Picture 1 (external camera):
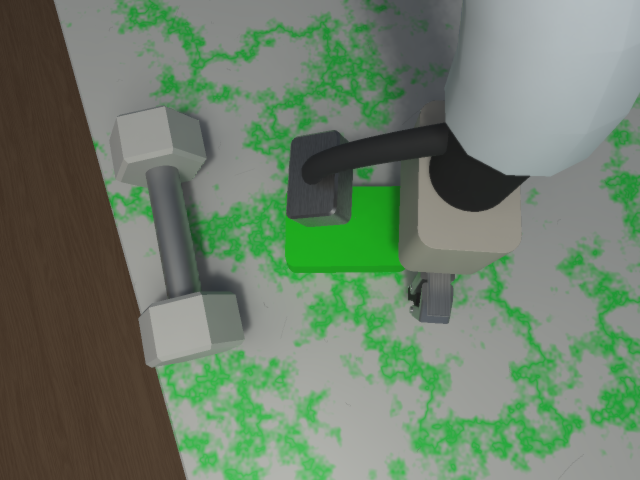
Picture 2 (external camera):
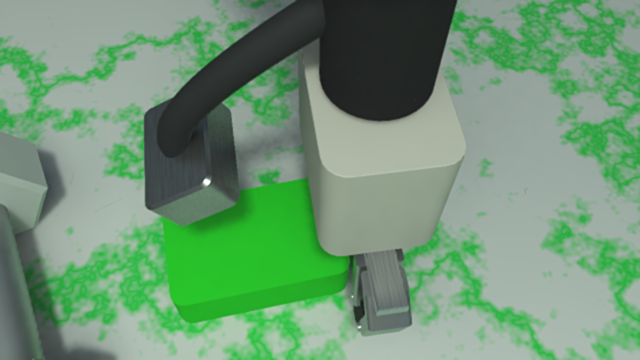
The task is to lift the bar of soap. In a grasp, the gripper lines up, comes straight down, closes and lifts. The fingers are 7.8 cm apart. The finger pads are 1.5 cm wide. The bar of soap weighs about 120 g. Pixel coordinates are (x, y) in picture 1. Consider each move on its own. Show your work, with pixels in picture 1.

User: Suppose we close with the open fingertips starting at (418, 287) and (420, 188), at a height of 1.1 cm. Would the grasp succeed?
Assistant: Way in: clear.
The fingers overlap it by 1.6 cm from their tips.
They only catch its edge, so the first finger pushes it aside.
Answer: No.

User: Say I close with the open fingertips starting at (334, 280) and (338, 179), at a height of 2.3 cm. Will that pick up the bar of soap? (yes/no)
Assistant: Way in: clear.
The fingers overlap it by 0.5 cm from their tips.
Width at the pads: 6.0 cm
Once gripped, the pads press on it head-on.
Weight: about 120 g
Center of mass: (347, 230), 0.9 cm horizontally from the middle of where it's gripped
The pads can hold that.
Answer: yes

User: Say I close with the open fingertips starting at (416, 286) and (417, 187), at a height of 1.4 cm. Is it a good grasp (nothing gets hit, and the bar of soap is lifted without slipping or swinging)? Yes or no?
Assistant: Way in: clear.
The fingers overlap it by 1.3 cm from their tips.
They only catch its edge, so the first finger pushes it aside.
Answer: No

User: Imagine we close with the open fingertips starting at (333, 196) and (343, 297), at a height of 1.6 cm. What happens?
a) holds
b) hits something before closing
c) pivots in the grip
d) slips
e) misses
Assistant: Way in: a finger hits the bar of soap at (343, 189).
Answer: b

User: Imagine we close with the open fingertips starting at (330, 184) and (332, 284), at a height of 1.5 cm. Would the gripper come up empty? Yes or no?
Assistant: Way in: clear.
The fingers overlap it by 1.2 cm from their tips.
Width at the pads: 6.0 cm
Once gripped, the pads press on it head-on.
Weight: about 120 g
Center of mass: (347, 230), 1.2 cm horizontally from the middle of where it's gripped
The pads can hold that.
Answer: No

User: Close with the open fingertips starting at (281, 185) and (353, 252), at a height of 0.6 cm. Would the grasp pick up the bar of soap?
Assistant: Way in: a finger hits the bar of soap at (348, 254).
Answer: No
